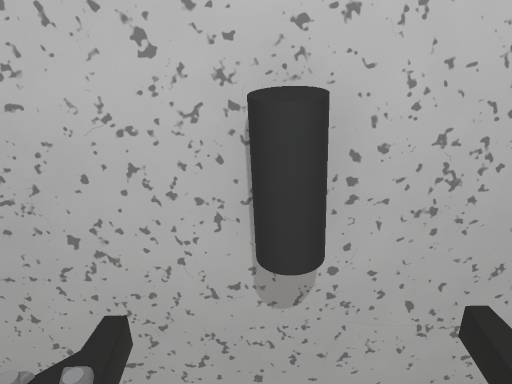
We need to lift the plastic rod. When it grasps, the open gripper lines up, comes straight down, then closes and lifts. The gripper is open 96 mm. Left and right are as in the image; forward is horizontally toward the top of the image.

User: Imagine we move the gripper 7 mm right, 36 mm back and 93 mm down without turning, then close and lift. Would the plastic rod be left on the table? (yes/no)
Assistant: no
